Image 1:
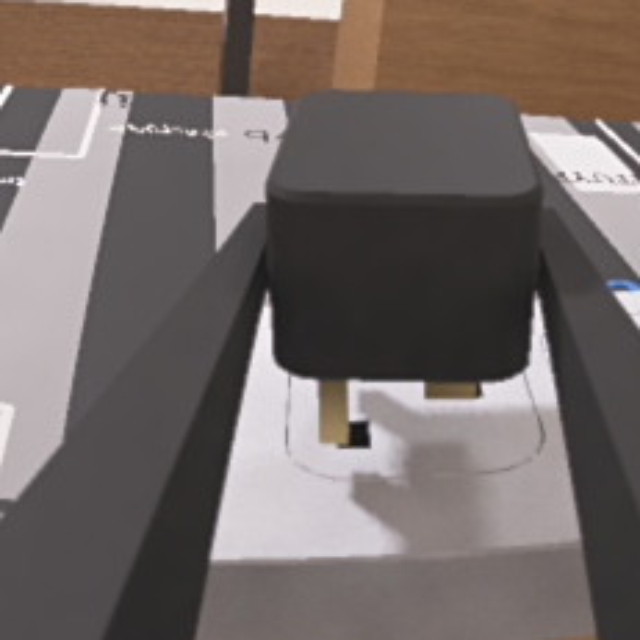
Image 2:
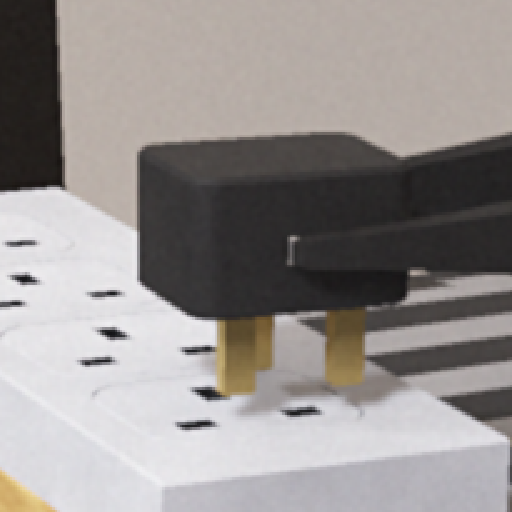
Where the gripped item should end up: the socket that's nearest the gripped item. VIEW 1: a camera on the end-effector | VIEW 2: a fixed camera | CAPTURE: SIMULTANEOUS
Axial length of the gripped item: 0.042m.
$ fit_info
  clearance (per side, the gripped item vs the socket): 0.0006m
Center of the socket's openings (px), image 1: (409, 393)
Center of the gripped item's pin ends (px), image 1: (400, 394)
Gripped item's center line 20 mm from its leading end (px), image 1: (402, 280)
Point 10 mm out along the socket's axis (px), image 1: (409, 341)
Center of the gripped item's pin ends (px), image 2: (270, 375)
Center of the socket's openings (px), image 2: (227, 404)
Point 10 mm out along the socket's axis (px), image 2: (228, 353)
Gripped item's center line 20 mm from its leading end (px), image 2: (272, 272)
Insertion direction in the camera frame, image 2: [-0.03, 0.94, 0.35]
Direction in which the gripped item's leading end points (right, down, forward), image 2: [-0.02, 0.94, 0.33]
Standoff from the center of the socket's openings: 5 mm
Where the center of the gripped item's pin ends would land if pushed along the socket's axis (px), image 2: (269, 402)
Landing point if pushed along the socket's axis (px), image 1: (401, 421)
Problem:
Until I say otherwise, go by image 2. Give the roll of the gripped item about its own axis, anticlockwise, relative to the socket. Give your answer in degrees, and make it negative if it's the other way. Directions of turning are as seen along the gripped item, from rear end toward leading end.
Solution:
-4
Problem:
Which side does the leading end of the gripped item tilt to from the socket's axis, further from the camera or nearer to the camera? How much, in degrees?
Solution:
Nearer, 1 degree
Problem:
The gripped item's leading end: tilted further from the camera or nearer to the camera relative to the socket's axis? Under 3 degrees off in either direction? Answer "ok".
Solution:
ok
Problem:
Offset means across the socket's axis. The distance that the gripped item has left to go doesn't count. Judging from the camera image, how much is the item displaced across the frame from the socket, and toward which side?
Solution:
8 mm toward the right
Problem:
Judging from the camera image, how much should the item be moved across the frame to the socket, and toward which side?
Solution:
8 mm toward the left
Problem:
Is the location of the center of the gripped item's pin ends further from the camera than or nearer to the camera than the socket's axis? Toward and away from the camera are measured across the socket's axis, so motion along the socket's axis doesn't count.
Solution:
Further
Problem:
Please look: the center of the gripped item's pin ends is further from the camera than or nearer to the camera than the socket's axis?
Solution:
Further
